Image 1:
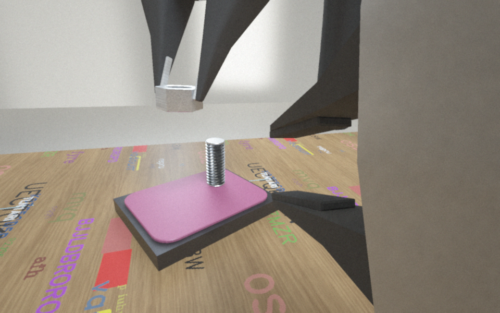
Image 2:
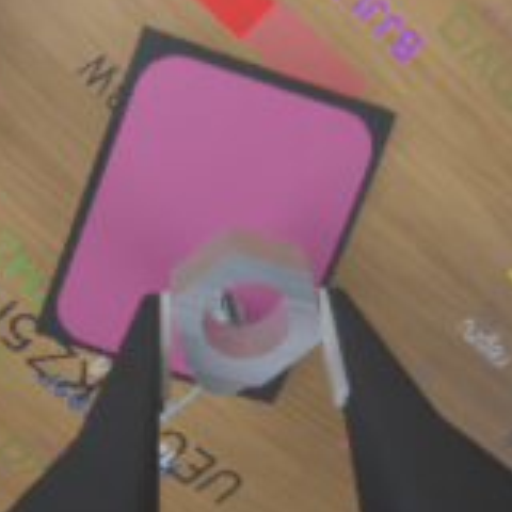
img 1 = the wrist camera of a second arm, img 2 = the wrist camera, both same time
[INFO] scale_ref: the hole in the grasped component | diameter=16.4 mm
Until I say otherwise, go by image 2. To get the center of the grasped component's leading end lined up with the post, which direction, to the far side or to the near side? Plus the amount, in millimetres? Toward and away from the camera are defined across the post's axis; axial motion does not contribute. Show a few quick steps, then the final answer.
Image 2: leading end at [241, 290], post at [223, 372]
Image 1: leading end at [180, 108], post at [215, 140]
Let g be the gap along the axis, d the offset away from image 2's camera, and s the offset to the right in image 2
s ≈ 6.9 mm
In image 2 it looks -16.0 mm out along the axis: 0.5 g + 0.87 d - 0.03 s = -16.0
In image 1 it looks 21.0 mm out along the axis: 0.95 g + 0.28 d + 0.14 s = 21.0
Solving: g = 31.8 mm, d = -36.4 mm
=> far side, 36.4 mm
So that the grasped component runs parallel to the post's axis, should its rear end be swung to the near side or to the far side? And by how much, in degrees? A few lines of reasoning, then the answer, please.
If it were straight, the grasped component would be seen about 24° from end-on
It's seen about 26° from end-on
Its rear end leans 26 - 24 = 2° to the far side, so its leading end points to the near side
=> near side, 2°
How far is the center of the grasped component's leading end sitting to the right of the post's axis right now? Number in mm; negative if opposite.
6.9
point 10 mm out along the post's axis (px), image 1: [215, 128]
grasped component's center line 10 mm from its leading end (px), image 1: [179, 92]
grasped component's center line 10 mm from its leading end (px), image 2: [245, 313]
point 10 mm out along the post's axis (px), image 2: [225, 391]
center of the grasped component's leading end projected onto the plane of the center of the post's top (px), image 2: [229, 239]
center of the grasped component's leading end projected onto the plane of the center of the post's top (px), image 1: [183, 154]
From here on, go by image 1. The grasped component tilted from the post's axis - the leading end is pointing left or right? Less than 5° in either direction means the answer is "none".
none
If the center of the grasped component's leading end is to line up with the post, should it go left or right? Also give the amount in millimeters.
right, 24.2 mm
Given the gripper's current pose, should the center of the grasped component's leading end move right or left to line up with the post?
right
